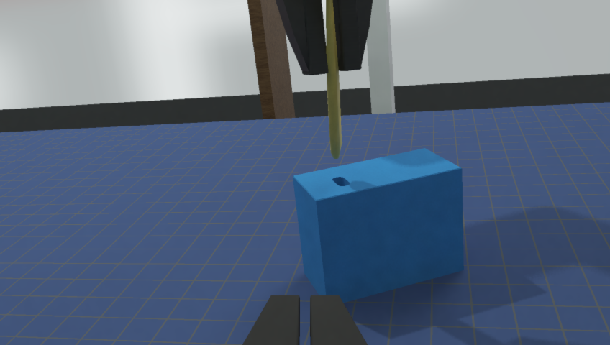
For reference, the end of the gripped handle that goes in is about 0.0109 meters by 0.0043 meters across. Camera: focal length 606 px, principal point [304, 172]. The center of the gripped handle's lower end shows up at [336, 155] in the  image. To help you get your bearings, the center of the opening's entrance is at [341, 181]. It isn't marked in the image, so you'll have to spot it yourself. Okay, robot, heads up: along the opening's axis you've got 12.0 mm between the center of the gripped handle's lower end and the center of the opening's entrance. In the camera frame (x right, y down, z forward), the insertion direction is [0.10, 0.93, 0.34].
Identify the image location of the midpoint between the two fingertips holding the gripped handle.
[331, 71]
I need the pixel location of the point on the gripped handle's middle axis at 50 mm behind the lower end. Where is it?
[331, 50]
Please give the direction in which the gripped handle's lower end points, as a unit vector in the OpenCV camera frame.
[0.07, 0.82, 0.56]
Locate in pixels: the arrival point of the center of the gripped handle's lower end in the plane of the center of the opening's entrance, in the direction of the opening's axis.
[338, 179]
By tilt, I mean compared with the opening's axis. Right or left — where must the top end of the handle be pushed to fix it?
It must be pushed to the left.
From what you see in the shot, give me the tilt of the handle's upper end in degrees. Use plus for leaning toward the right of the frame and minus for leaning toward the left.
2°
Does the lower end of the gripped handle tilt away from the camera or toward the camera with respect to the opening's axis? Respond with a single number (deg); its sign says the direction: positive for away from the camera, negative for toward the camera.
14
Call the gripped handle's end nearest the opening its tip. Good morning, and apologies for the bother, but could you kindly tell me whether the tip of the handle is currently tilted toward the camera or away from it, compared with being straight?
Away
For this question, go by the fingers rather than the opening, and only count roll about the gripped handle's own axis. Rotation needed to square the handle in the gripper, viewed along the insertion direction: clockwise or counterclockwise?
Counterclockwise
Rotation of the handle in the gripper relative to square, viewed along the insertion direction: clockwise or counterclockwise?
Clockwise
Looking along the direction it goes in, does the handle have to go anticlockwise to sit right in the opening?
Yes
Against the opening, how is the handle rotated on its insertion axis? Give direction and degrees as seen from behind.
Clockwise 28°
